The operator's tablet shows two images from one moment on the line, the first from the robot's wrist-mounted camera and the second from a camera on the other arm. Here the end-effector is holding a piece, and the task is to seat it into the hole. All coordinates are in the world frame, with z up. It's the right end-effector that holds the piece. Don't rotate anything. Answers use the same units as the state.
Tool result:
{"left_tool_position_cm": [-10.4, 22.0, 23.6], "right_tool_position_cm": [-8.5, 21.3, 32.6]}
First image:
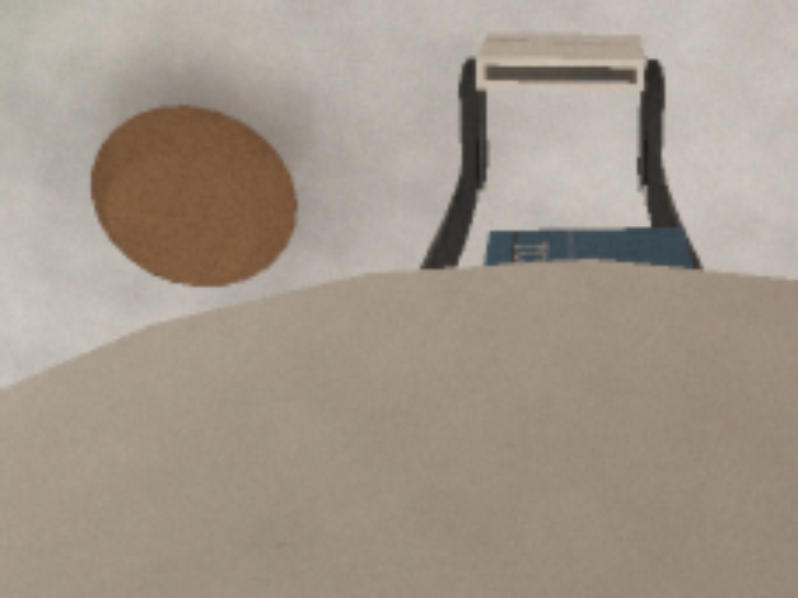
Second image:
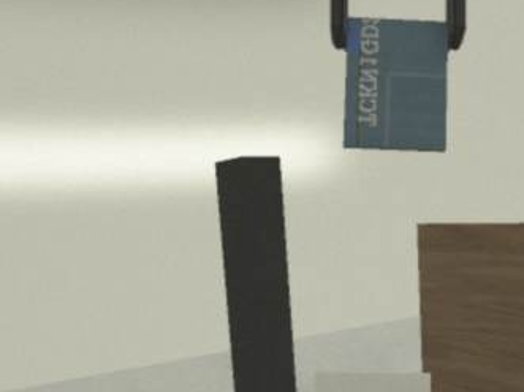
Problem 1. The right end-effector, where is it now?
[-8.5, 21.3, 32.6]

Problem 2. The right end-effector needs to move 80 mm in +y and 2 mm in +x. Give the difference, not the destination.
[0.2, 8.0, 0.0]
